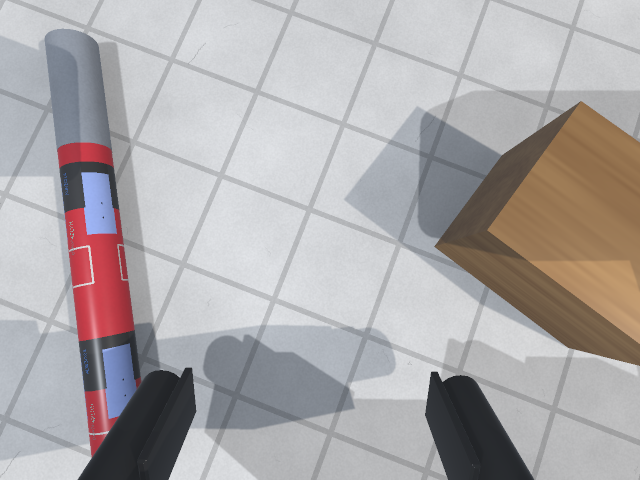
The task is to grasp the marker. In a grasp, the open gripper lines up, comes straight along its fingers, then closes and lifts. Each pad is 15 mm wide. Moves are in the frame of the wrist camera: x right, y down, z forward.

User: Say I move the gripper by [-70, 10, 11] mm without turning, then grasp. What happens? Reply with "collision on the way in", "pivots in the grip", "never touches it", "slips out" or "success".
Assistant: success

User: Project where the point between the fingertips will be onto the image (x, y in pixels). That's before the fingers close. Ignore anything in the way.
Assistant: [87, 410]

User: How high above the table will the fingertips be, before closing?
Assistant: 10 mm
